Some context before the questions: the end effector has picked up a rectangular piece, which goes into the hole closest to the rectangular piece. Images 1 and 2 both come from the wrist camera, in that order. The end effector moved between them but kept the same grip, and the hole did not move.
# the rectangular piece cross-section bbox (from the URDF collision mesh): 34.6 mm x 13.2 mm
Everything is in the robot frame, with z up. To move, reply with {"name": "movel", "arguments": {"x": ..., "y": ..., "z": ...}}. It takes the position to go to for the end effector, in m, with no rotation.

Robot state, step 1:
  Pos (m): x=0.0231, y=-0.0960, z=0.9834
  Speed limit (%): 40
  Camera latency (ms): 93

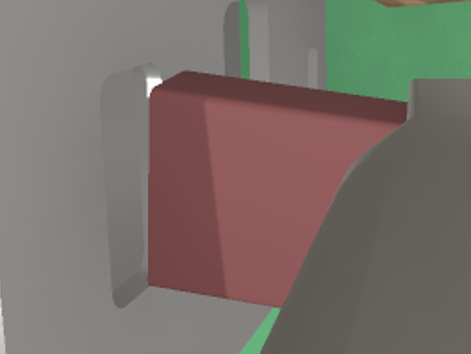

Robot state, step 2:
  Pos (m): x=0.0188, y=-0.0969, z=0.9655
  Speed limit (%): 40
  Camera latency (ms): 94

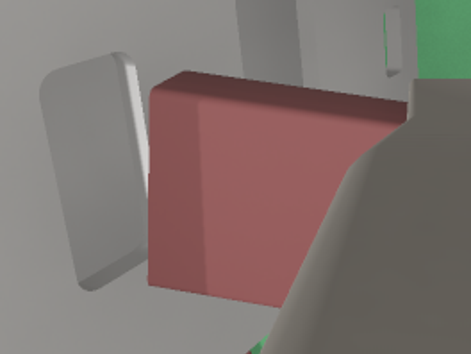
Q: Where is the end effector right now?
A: x=0.0188, y=-0.0969, z=0.9655
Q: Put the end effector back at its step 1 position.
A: {"name": "movel", "arguments": {"x": 0.0231, "y": -0.0960, "z": 0.9834}}
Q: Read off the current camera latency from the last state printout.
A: 94 ms
